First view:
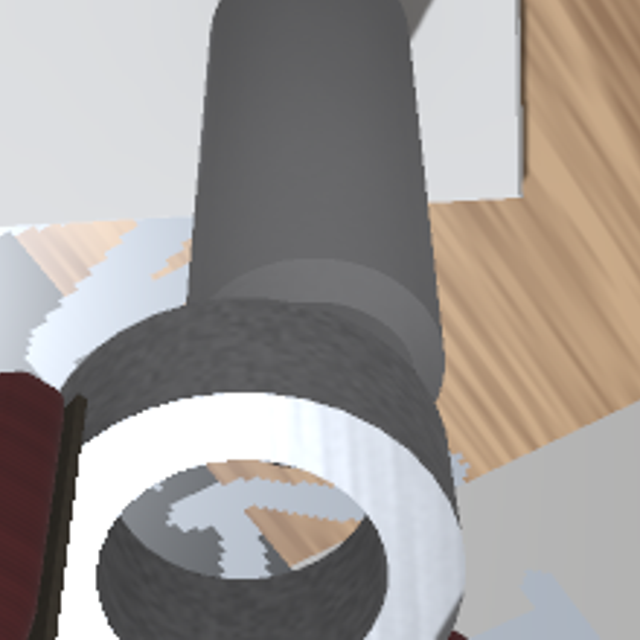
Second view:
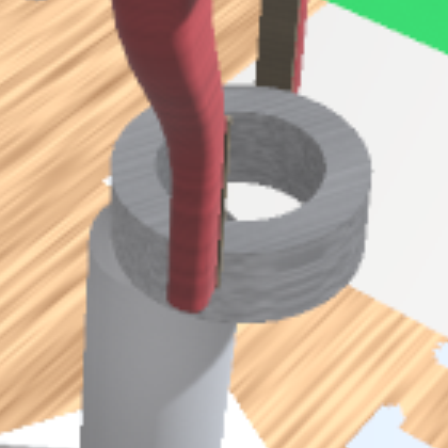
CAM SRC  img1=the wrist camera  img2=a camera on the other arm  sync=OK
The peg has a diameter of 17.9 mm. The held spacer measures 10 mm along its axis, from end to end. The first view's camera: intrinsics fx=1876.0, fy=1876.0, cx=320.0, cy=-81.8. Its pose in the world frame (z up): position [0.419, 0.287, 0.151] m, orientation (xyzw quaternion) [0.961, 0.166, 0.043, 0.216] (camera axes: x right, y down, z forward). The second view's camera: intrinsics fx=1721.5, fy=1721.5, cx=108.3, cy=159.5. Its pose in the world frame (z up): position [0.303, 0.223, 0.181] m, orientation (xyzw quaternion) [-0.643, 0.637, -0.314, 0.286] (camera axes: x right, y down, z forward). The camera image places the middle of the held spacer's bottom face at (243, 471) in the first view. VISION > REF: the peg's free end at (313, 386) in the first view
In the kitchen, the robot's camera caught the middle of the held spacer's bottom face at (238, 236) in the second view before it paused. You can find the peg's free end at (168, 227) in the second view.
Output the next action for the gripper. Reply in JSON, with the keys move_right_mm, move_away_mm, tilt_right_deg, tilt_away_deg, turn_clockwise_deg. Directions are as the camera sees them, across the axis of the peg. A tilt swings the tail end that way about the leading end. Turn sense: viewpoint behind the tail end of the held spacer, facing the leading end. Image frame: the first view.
{"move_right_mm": 4.6, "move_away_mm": -6.4, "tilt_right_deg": -1, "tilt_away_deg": 4, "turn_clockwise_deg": 0}
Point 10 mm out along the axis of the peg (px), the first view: (314, 492)
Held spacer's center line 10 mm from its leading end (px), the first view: (242, 574)
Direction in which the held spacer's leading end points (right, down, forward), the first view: [-0.03, -0.37, 0.93]
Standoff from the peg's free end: 0.10 cm
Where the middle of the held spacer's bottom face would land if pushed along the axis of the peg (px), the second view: (237, 242)
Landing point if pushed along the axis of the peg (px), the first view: (243, 460)
